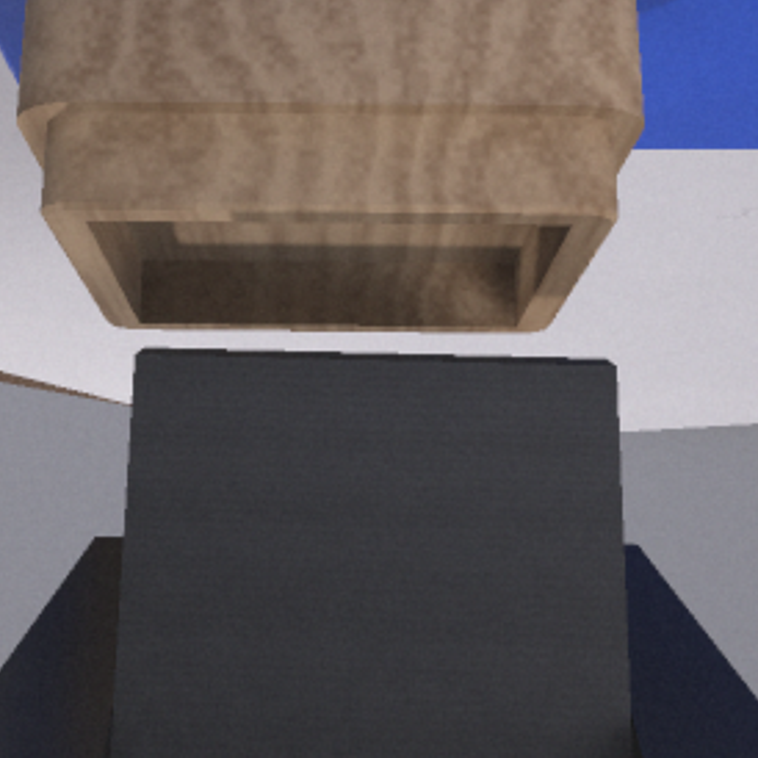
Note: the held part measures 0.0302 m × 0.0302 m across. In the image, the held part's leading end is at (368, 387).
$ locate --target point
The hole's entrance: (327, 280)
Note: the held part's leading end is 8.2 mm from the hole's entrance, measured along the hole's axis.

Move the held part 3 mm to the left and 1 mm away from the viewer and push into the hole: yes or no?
Yes. It's already straight, so go ahead.

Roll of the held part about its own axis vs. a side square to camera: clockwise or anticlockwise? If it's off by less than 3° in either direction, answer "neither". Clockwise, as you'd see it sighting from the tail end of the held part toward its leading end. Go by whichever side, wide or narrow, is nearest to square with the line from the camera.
neither
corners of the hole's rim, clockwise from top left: (85, 220), (572, 225), (516, 327), (139, 323)
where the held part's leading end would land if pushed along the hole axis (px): (368, 276)
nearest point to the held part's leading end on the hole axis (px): (326, 390)
